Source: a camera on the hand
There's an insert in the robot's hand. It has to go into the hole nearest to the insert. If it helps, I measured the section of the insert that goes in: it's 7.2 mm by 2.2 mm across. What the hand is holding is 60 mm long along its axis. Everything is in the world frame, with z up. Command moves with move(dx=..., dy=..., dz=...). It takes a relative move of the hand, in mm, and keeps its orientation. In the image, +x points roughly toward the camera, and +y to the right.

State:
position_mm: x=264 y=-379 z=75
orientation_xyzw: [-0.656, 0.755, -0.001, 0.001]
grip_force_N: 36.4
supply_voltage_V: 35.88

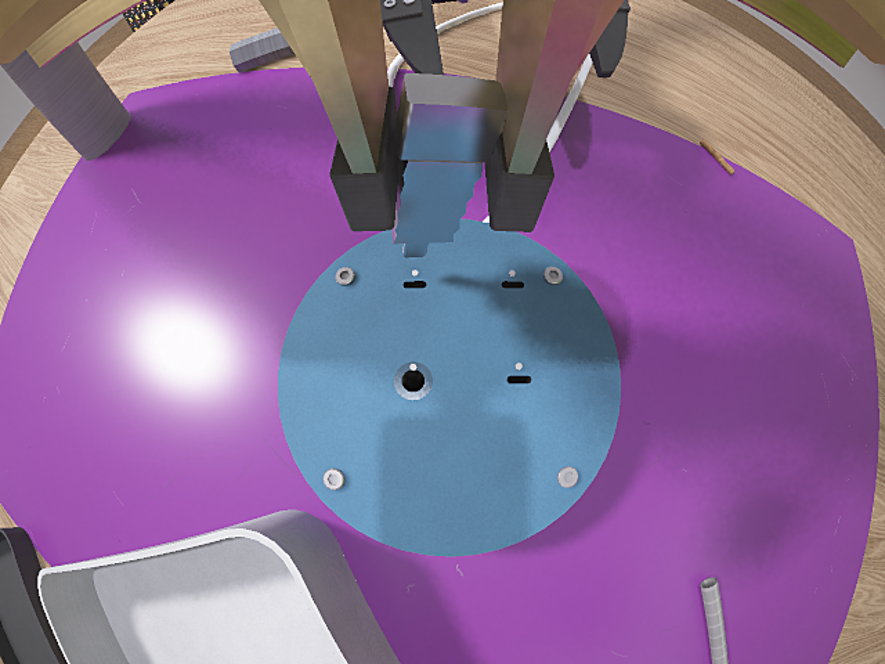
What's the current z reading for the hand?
75
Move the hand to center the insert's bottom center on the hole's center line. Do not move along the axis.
move(dx=5, dy=-1, dz=0)
